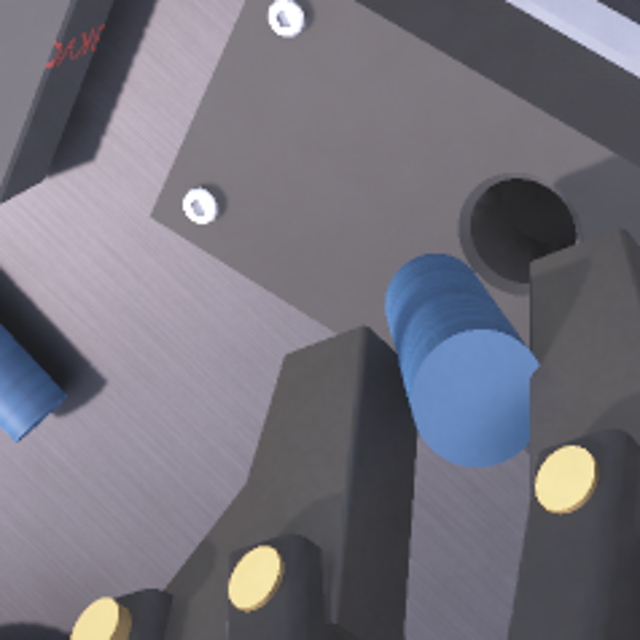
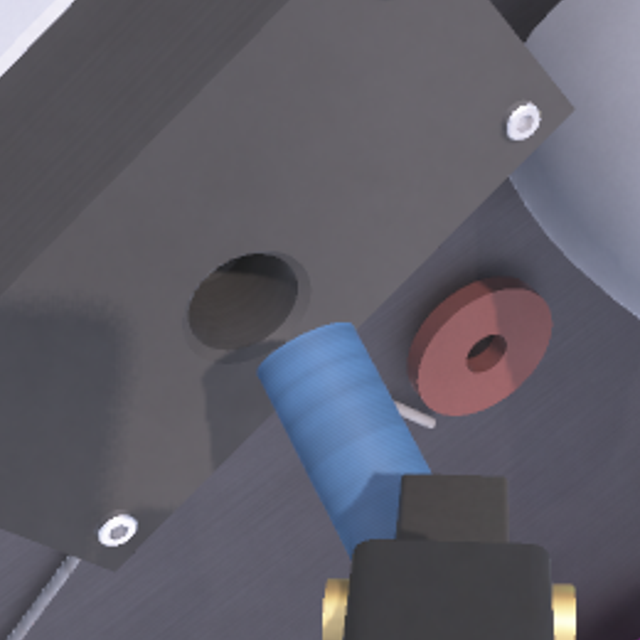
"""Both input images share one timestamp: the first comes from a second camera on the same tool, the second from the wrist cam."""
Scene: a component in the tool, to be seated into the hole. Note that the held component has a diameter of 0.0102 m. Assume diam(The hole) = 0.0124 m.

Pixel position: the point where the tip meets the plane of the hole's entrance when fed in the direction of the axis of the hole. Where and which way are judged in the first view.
(476, 251)

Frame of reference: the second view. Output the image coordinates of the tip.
(305, 350)

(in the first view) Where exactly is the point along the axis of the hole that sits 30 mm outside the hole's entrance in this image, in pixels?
(431, 351)

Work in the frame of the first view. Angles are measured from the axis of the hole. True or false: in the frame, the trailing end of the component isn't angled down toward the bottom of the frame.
True

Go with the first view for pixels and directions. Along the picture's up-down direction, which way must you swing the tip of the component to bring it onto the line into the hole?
Upward

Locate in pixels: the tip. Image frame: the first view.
(434, 303)

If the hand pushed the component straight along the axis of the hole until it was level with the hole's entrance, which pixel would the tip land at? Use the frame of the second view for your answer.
(244, 266)

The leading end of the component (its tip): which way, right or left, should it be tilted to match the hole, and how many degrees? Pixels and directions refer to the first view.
Right, 23.4°

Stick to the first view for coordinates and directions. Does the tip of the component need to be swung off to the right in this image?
Yes.

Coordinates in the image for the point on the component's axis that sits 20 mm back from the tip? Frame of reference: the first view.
(453, 342)

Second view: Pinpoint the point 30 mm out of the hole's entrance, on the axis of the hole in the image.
(382, 497)

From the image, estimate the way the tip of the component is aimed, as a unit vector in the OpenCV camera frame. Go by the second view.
[-0.48, -0.84, 0.25]

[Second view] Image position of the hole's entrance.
(248, 308)

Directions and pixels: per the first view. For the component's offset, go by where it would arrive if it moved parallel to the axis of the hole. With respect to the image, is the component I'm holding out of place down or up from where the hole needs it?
down

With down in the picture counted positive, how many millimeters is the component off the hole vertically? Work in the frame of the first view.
2.5 mm

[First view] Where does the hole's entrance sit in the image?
(520, 234)

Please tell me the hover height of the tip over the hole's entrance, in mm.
14.5

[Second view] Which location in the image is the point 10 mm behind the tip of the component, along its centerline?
(353, 441)
